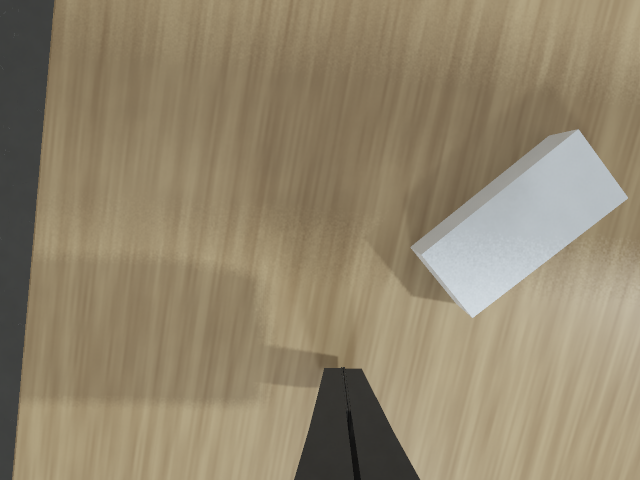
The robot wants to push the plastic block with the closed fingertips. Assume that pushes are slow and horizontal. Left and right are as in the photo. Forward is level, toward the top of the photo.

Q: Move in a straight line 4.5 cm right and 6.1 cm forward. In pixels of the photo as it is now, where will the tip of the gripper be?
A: (466, 225)

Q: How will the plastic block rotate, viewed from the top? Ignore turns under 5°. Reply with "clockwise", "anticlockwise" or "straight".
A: clockwise
